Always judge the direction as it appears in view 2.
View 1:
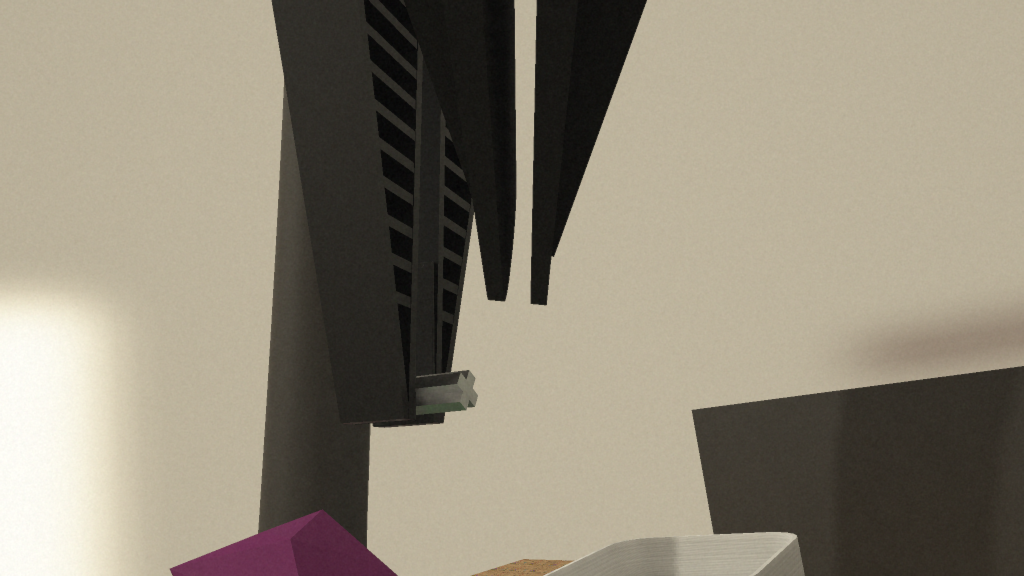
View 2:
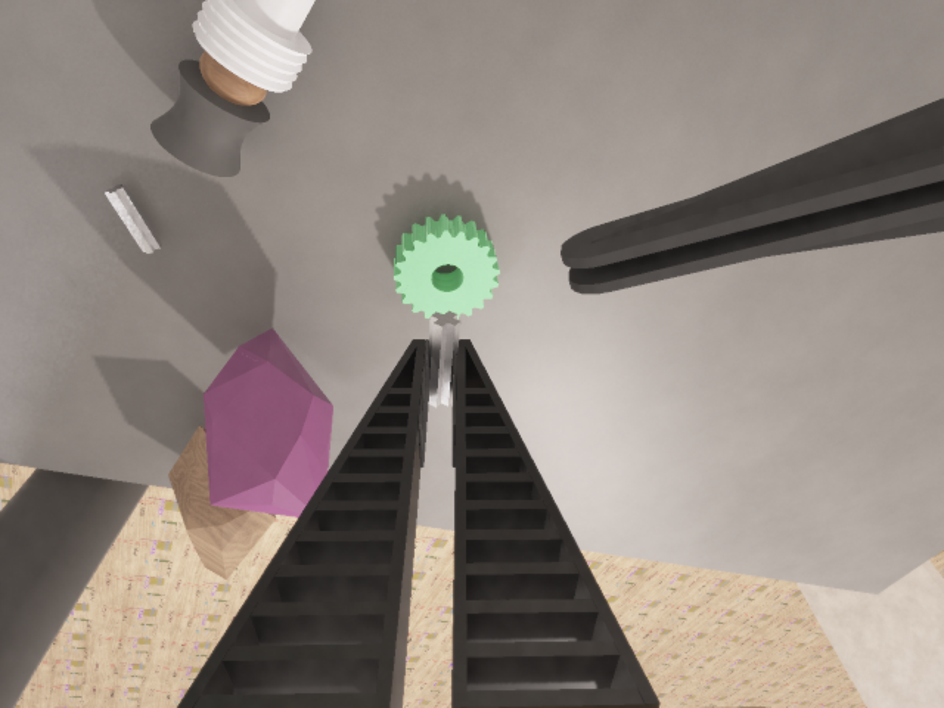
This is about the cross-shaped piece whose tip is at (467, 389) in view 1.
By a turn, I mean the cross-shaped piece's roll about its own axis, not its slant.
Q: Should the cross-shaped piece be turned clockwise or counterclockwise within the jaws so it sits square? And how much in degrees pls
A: Counterclockwise, 30.6°
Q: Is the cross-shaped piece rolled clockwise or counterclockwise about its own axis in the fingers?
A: Clockwise
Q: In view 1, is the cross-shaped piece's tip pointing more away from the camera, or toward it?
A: Toward
